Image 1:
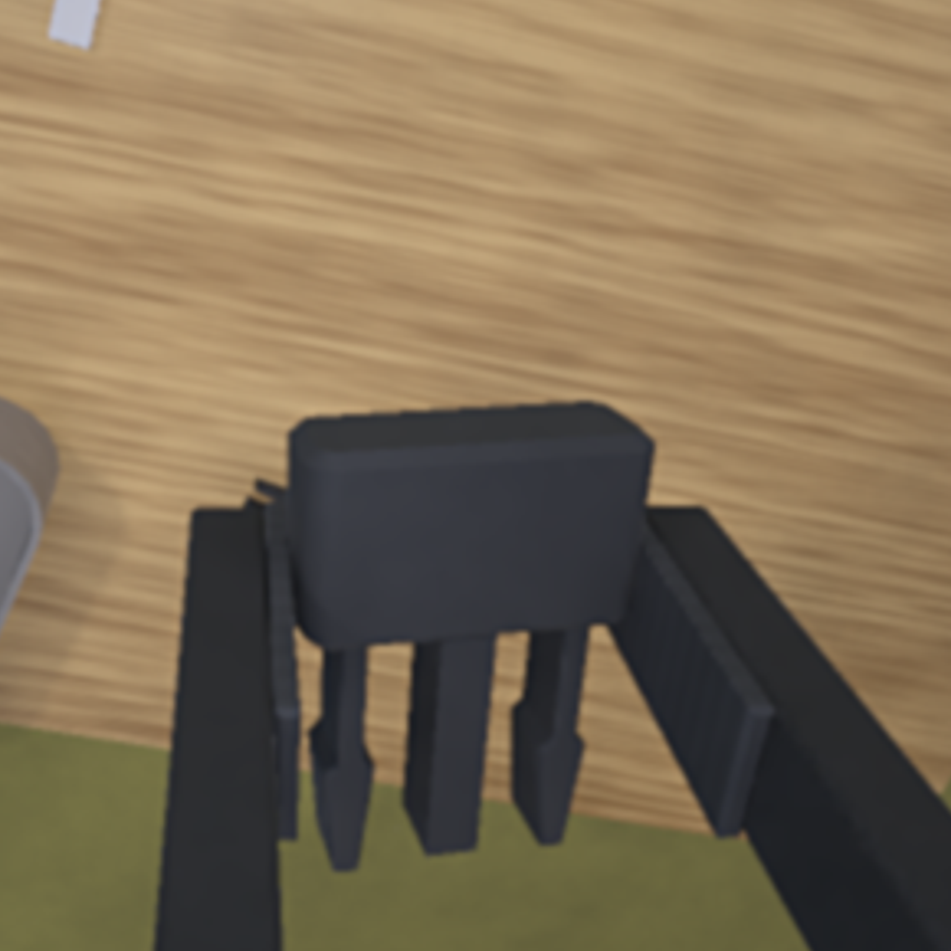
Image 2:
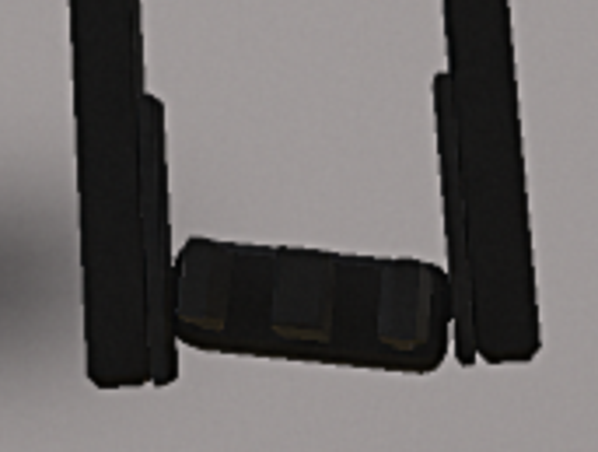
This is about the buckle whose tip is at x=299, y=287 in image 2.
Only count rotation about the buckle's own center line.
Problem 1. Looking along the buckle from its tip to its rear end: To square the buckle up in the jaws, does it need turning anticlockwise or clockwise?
anticlockwise
